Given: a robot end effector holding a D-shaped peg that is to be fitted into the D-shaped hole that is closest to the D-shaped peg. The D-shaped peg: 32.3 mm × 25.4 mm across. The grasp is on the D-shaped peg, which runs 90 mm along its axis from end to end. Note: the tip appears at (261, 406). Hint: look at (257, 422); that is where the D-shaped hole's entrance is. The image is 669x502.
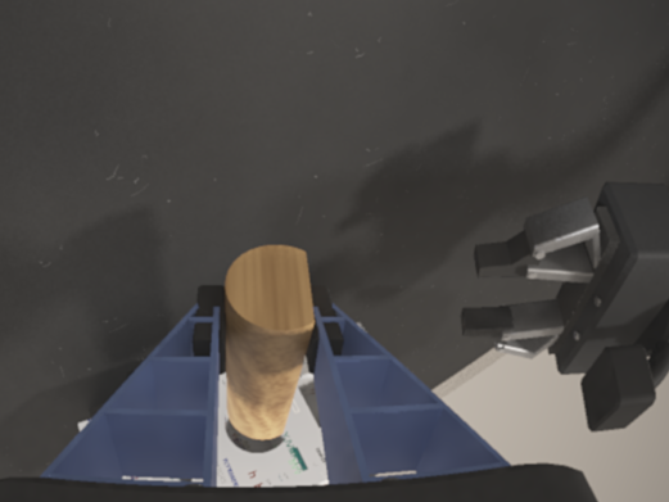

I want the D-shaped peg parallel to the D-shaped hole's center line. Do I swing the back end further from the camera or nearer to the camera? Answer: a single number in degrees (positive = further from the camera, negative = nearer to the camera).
0

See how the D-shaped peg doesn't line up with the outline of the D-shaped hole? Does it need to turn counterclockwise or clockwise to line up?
counterclockwise

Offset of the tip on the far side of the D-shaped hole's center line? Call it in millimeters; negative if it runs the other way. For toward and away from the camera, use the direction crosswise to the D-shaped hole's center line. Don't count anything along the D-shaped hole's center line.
-0.9

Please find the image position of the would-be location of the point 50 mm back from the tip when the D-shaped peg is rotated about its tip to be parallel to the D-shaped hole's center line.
(269, 352)

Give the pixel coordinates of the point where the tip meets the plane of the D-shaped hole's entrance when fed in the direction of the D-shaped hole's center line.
(259, 424)
